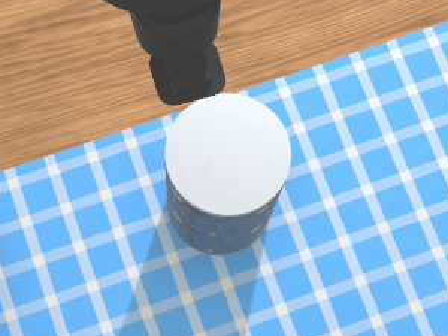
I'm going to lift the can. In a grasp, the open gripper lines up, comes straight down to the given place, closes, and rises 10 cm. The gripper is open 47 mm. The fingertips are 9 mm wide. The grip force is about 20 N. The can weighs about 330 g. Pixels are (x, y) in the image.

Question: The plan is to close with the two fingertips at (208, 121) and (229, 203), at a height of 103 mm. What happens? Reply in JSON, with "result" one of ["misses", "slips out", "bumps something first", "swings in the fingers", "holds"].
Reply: {"result": "bumps something first"}
